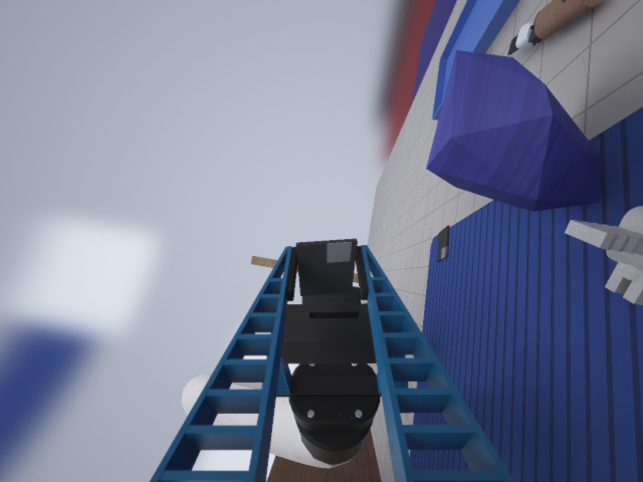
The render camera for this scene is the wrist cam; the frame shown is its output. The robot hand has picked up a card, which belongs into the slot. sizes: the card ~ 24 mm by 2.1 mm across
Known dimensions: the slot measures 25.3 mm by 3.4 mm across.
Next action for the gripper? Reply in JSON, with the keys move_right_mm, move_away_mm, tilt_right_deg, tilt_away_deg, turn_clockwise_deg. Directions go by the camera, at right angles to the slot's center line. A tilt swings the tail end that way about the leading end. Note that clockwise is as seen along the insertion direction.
{"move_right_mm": 4.1, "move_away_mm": -1.9, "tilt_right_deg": -1, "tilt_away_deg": -3, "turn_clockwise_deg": 6}
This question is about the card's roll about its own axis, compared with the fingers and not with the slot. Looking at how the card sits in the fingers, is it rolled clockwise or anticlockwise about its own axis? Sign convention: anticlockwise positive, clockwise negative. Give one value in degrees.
6
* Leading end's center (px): (326, 292)
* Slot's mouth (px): (334, 315)
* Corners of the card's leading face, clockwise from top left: (300, 292), (350, 288), (351, 292), (300, 296)
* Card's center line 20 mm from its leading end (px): (326, 263)
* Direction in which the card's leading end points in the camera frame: [0.00, 0.74, 0.67]
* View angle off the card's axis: 37°
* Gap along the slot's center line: 16.9 mm
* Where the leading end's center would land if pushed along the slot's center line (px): (326, 311)
